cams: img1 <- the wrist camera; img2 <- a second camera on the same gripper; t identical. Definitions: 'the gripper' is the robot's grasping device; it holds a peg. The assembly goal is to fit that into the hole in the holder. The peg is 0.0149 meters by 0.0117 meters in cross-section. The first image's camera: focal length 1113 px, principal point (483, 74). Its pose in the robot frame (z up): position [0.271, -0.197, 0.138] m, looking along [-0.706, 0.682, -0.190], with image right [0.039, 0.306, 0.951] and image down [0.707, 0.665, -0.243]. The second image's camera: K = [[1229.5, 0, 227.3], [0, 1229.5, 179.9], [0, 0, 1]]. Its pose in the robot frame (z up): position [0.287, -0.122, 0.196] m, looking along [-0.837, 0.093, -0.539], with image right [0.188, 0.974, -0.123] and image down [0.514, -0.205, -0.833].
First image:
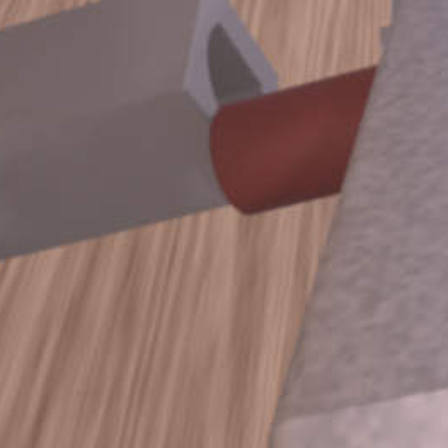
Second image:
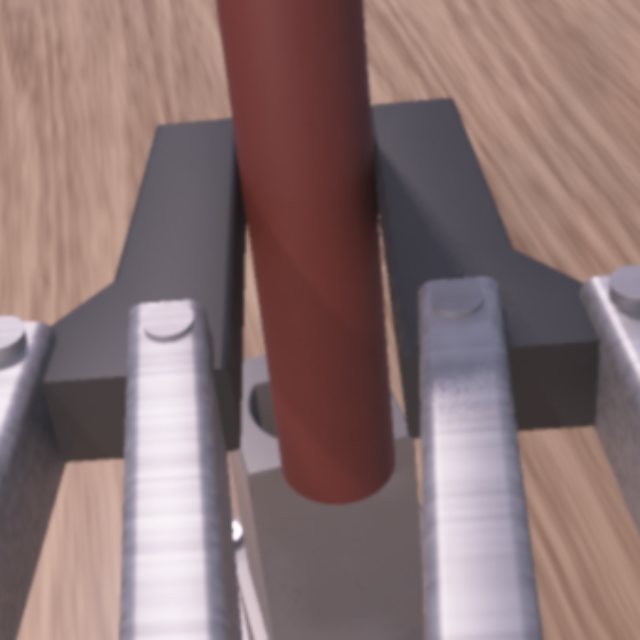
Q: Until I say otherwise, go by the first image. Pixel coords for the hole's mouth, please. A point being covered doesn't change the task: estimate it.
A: (237, 82)
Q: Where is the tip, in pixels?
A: (235, 160)
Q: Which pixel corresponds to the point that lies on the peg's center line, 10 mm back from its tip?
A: (305, 142)
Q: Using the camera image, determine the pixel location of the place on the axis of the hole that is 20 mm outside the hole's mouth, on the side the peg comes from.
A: (371, 47)
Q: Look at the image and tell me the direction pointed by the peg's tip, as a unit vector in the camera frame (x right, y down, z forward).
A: [-0.95, 0.24, 0.19]
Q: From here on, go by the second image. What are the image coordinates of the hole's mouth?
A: (309, 398)
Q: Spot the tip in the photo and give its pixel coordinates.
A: (338, 463)
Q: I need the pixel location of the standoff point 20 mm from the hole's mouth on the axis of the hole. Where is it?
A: (295, 286)
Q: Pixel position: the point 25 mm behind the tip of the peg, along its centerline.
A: (322, 315)
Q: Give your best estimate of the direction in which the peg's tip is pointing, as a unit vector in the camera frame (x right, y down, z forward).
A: [0.12, 0.83, 0.54]
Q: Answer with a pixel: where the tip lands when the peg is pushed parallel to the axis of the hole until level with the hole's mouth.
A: (339, 470)
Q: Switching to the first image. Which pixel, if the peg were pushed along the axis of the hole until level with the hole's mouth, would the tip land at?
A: (226, 162)
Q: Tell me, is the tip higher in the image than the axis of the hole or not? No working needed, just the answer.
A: no
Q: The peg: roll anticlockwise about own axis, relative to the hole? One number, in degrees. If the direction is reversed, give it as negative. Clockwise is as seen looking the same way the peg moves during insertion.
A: -13
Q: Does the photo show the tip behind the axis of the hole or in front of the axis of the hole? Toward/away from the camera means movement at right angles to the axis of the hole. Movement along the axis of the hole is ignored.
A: in front
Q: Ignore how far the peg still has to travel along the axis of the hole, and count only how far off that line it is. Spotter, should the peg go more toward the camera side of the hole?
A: No
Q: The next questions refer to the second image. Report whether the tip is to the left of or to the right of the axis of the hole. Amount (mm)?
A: 3 mm right
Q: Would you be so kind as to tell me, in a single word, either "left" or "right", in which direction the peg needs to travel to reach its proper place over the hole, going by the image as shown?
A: left
